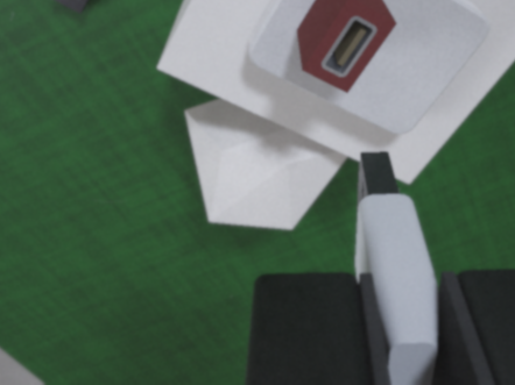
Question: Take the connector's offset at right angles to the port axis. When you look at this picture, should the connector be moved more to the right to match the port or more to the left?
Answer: right
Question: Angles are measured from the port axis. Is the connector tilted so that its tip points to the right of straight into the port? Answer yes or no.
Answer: yes
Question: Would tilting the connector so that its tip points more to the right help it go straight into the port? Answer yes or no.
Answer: no
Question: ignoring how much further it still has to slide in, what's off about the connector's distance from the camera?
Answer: it's too far
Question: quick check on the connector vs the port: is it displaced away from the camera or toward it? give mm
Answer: away from the camera, 5.0 mm
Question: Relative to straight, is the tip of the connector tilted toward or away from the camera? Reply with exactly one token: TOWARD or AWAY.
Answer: AWAY
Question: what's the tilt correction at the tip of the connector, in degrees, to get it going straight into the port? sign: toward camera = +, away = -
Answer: +3°
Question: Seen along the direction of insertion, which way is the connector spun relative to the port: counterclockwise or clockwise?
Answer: It's spun counterclockwise.
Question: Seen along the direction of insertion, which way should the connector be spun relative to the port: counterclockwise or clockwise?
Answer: It should be spun clockwise.
